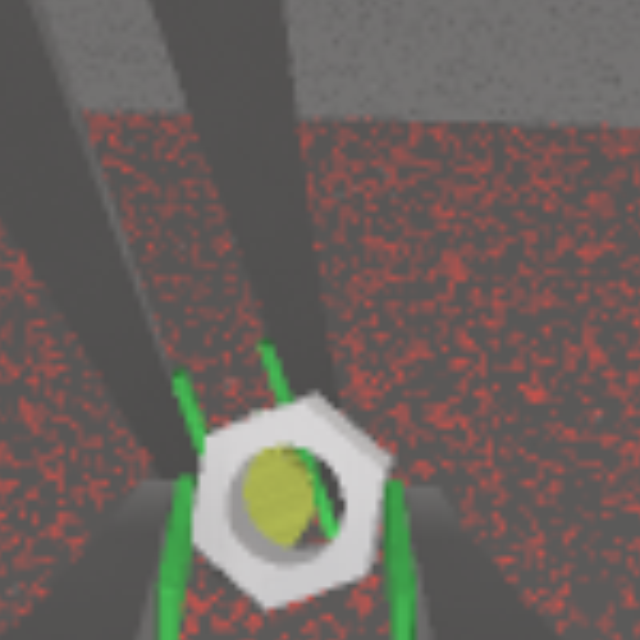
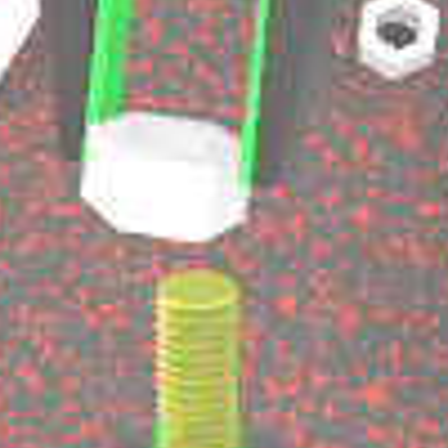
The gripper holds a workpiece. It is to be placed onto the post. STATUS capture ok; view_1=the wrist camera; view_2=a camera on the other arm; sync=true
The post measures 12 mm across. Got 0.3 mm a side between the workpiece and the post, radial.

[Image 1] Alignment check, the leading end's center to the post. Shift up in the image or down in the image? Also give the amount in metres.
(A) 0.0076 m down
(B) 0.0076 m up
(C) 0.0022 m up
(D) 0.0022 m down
D
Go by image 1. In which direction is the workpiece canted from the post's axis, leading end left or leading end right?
Right
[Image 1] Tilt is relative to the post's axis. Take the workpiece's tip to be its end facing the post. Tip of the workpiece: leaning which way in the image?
Right
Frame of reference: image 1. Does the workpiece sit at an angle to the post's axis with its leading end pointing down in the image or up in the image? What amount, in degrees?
Up, 4 deg
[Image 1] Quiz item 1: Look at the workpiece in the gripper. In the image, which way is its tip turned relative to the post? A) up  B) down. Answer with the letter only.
A
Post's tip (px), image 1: x=263, y=503
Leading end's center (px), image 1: x=300, y=491
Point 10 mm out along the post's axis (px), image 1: x=261, y=510
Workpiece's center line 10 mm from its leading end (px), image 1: x=285, y=505
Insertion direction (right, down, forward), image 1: [-0.03, 0.12, 0.99]
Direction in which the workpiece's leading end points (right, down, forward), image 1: [0.12, 0.05, 0.99]
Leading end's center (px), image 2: x=161, y=210
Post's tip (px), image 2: x=197, y=287
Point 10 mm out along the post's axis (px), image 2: x=197, y=220
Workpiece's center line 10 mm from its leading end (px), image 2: x=173, y=140
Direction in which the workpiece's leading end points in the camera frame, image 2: [-0.17, 0.91, 0.38]
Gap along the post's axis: 0.0118 m
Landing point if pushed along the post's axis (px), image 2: x=162, y=289
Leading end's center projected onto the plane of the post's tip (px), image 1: x=299, y=483
